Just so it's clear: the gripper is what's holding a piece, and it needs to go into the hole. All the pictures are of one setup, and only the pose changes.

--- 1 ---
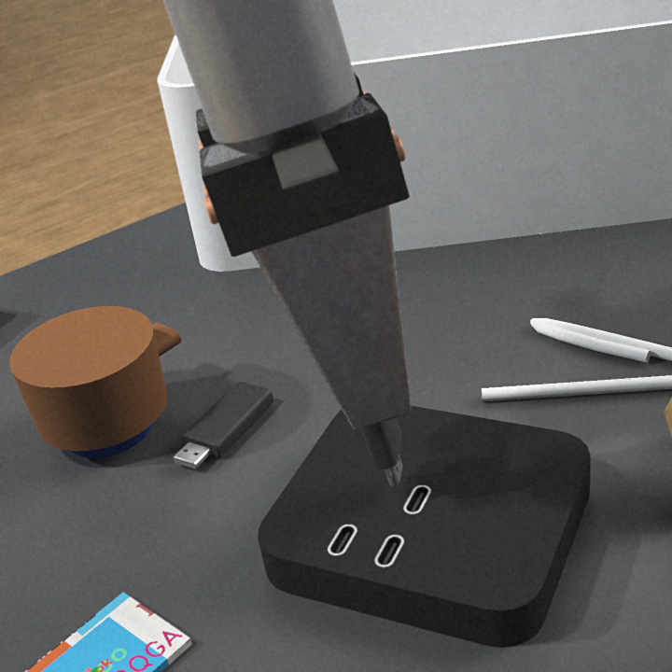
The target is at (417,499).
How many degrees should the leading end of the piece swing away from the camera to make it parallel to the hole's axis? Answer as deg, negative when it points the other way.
5
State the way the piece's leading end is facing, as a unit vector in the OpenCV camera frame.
[0.28, 0.84, 0.45]
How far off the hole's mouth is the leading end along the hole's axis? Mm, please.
4 mm

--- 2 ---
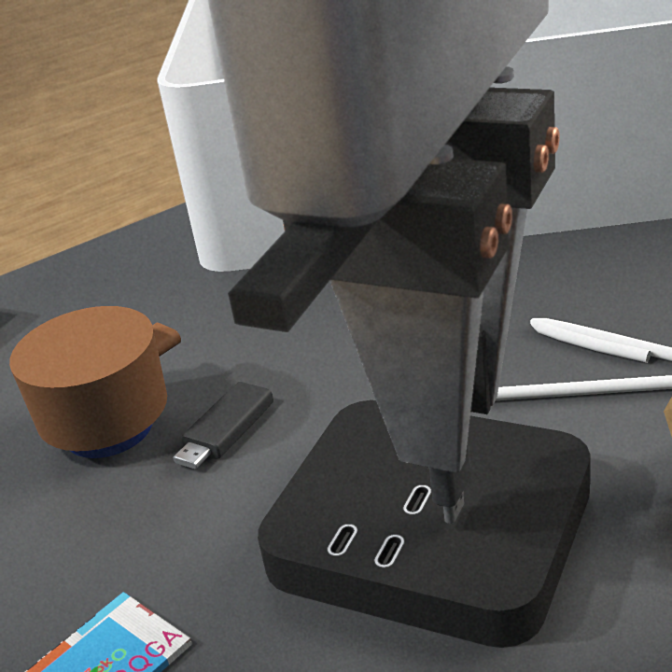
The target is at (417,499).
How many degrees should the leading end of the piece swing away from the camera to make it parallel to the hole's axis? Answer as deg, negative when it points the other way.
2
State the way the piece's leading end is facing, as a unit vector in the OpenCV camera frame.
[0.13, 0.85, 0.52]
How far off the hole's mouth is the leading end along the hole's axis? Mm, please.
3 mm

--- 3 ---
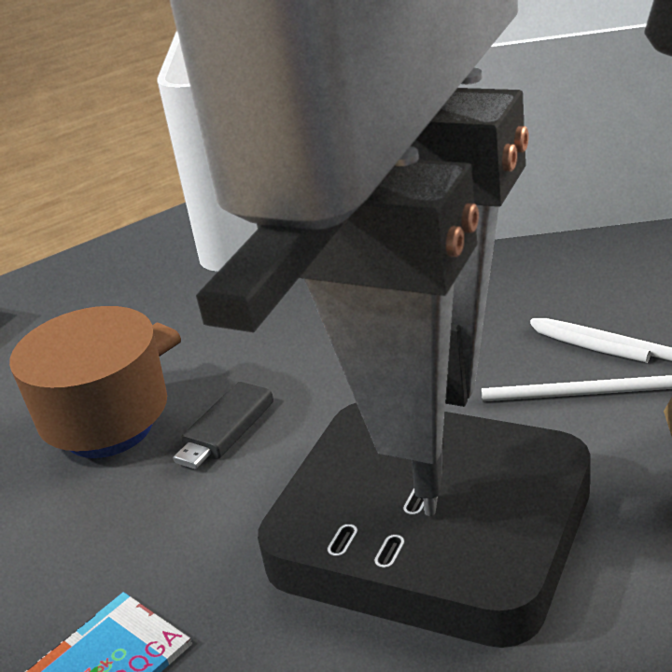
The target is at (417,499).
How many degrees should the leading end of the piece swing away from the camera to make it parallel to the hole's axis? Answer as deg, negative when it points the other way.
3
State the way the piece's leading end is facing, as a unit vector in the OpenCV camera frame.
[0.11, 0.86, 0.50]
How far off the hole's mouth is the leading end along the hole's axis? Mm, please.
1 mm

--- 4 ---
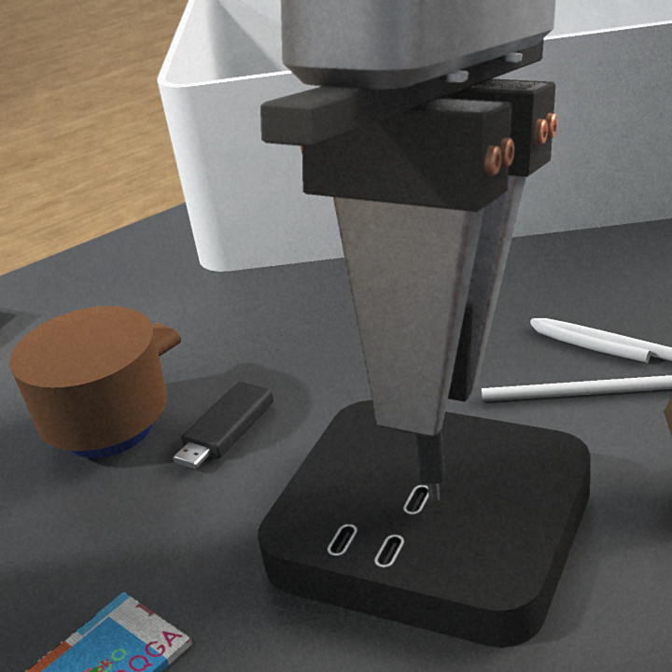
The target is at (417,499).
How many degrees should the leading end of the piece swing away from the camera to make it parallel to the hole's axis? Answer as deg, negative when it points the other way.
3
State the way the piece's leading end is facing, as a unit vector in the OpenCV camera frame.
[0.11, 0.86, 0.50]
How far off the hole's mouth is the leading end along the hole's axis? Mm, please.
5 mm

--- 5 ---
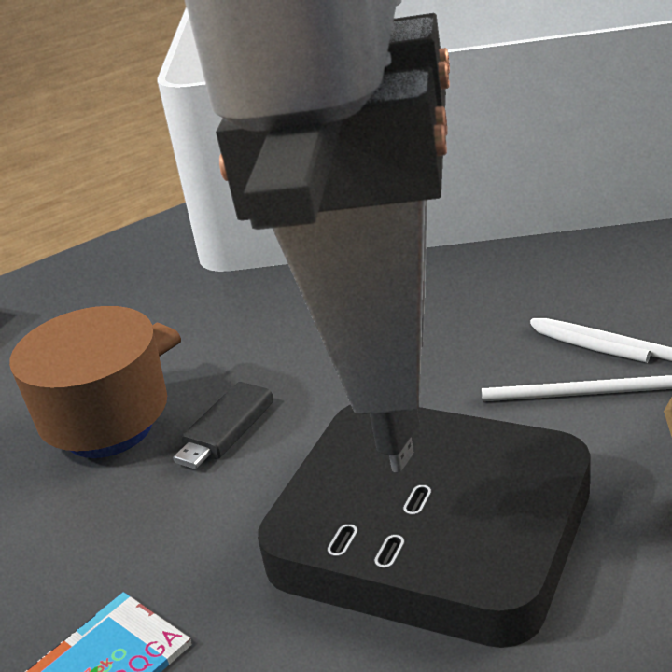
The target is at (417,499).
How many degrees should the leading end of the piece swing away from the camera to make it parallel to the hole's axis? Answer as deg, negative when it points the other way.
1
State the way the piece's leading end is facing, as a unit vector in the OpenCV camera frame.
[0.17, 0.83, 0.53]
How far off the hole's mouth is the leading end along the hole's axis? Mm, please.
16 mm
